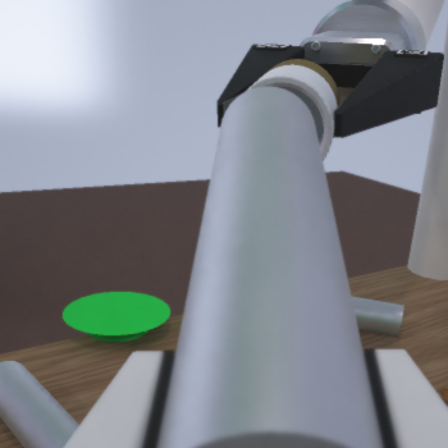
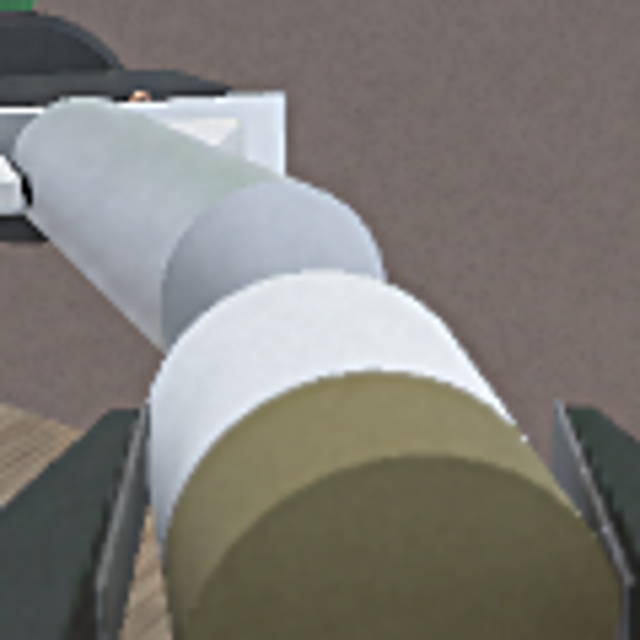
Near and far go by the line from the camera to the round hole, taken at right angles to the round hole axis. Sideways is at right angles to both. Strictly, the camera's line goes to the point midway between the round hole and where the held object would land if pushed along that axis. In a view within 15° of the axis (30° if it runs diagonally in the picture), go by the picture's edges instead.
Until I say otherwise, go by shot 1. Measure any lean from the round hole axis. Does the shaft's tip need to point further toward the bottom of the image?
Yes
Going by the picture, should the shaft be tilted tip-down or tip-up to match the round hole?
tip-down
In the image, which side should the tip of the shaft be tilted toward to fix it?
Right
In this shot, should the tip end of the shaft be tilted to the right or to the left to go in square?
It should be tilted to the right.
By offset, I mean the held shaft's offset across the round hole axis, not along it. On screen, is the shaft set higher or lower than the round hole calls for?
higher
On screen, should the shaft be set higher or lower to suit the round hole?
lower
